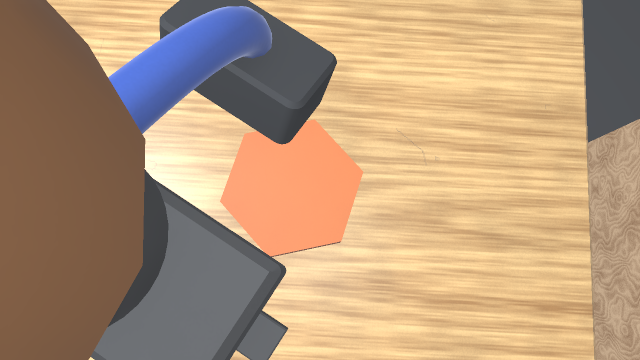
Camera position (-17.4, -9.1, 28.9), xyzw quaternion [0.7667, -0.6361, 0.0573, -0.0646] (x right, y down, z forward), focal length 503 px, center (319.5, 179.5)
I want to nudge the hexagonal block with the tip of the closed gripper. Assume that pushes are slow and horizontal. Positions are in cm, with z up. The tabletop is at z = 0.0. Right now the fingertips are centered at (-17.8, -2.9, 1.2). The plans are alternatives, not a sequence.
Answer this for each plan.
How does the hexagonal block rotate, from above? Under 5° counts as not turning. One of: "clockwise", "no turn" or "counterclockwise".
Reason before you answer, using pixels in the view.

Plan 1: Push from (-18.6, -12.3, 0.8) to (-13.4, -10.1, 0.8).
Center of mass: (292, 188)
Path: (370, 300) to (347, 199)
Looking along the push, its line passes 2.9 cm right of the center of mass.
Pushing on the right turns it counterclockwise.
Answer: counterclockwise

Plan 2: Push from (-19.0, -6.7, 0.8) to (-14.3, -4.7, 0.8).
Center of mass: (292, 188)
Path: (268, 289) to (251, 197)
Looking along the push, its line passes 2.4 cm left of the center of mass.
Pushing on the left turns it clockwise.
Answer: clockwise

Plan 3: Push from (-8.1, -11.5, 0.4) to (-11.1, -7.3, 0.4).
Center of mass: (292, 188)
Path: (386, 118) to (306, 153)
Looking along the push, its line passes 1.6 cm right of the center of mass.
Pushing on the right turns it counterclockwise.
Answer: counterclockwise

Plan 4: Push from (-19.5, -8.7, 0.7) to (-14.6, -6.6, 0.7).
Center of mass: (292, 188)
Path: (302, 305) to (283, 209)
Looking along the push, its line passes 0.7 cm left of the center of mass.
Pushing on the left turns it clockwise.
Answer: clockwise

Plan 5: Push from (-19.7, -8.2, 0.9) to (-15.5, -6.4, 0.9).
Center of mass: (292, 188)
Path: (292, 306) to (276, 225)
Looking along the push, its line passes 1.3 cm left of the center of mass.
Pushing on the left turns it clockwise.
Answer: clockwise

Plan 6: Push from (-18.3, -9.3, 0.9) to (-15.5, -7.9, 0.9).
Center of mass: (292, 188)
Path: (317, 285) to (303, 229)
The line of the push goes through the center of mass.
That leaves almost no lever to turn it.
Answer: no turn

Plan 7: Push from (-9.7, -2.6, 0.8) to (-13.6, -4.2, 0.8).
Center of mass: (292, 188)
Path: (231, 114) to (244, 183)
Looking along the push, its line passes 2.6 cm right of the center of mass.
Pushing on the right turns it counterclockwise.
Answer: counterclockwise

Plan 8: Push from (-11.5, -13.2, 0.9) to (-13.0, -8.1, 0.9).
Center of mass: (292, 188)
Path: (407, 177) to (313, 186)
The line of the push goes through the center of mass.
That leaves almost no lever to turn it.
Answer: no turn
